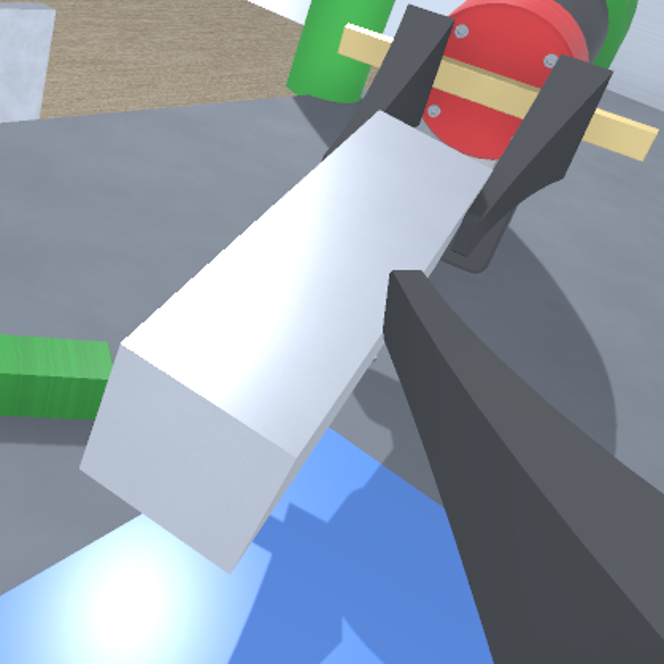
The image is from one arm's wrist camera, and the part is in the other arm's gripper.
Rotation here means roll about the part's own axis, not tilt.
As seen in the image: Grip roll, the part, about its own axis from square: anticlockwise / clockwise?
clockwise
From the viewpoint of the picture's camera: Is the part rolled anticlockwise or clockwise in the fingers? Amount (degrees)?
clockwise, 8°
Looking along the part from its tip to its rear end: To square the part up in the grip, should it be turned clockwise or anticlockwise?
anticlockwise
